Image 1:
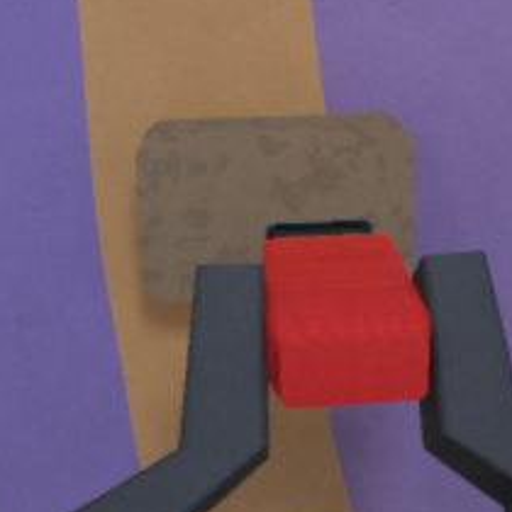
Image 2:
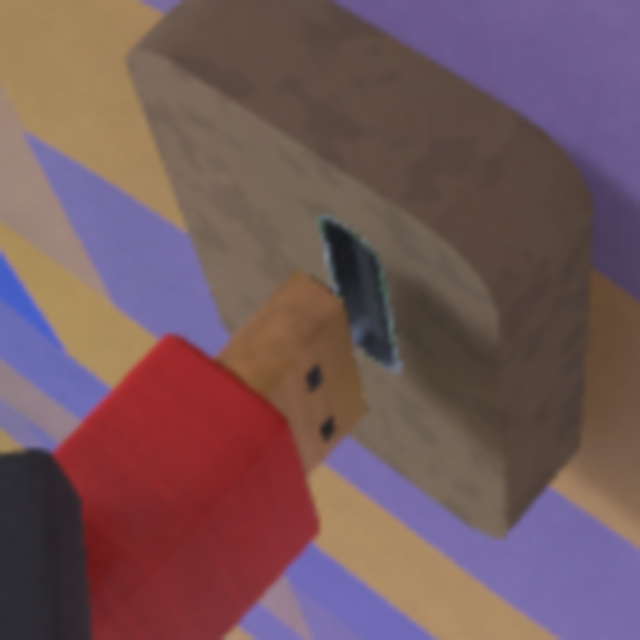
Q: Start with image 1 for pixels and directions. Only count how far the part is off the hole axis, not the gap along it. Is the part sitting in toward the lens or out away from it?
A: out
